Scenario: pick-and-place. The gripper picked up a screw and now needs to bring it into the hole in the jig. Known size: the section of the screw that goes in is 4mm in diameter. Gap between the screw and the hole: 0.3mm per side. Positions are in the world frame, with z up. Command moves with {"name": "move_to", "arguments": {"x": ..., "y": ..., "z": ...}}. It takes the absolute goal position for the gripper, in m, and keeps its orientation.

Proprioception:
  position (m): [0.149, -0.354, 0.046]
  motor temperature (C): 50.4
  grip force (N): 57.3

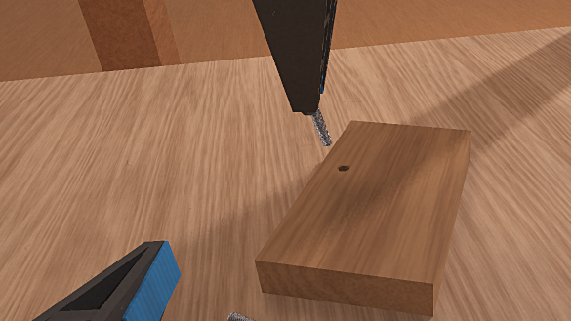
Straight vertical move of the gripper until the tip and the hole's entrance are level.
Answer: {"name": "move_to", "arguments": {"x": 0.149, "y": -0.354, "z": 0.035}}
